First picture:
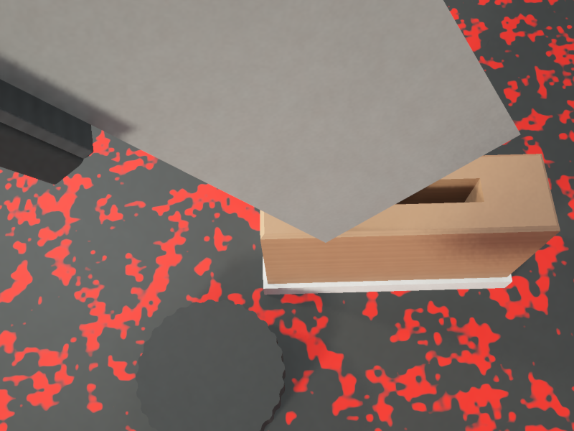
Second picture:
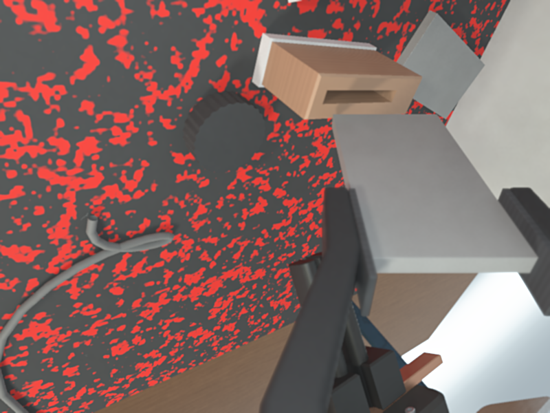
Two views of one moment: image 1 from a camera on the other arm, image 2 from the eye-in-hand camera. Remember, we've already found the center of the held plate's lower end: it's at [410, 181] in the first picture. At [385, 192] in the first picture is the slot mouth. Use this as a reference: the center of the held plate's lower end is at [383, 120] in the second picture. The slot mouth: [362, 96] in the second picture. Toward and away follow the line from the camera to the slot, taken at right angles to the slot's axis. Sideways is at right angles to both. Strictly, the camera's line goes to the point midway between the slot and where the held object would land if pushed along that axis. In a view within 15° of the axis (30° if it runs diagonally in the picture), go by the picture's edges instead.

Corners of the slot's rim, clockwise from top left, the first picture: [287, 183], [480, 178], [484, 201], [288, 207]
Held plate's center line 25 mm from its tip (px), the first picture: [361, 139]
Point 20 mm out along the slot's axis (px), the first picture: [397, 154]
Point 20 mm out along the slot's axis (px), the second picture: [389, 115]
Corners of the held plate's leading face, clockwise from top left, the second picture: [332, 114], [436, 114], [433, 126], [331, 126]
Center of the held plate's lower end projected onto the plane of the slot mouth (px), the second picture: [362, 105]
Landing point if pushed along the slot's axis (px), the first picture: [399, 209]
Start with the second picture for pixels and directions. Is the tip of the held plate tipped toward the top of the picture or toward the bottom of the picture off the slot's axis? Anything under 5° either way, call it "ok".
Up
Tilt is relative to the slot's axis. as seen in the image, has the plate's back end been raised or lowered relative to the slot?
it's been lowered.
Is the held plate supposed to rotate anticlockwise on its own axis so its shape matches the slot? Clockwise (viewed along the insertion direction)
No
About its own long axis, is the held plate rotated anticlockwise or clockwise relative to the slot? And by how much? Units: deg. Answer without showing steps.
15° anticlockwise
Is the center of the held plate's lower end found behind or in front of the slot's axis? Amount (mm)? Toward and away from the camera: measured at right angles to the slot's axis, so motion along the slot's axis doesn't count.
5 mm behind
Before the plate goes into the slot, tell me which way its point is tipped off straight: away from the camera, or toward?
Away
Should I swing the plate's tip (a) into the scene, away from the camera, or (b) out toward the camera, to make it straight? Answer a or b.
b
